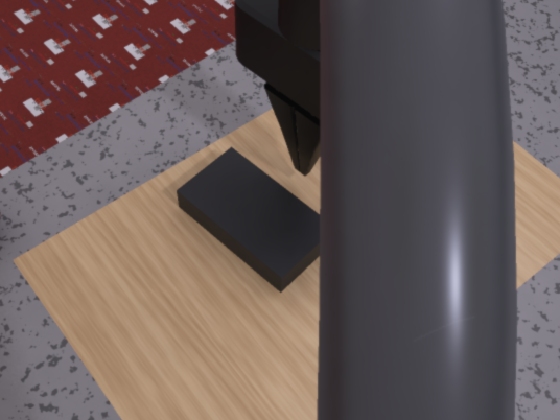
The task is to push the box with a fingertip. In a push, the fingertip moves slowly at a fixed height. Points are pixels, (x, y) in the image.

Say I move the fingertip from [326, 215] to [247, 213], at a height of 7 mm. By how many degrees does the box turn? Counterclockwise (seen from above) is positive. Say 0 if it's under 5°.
0
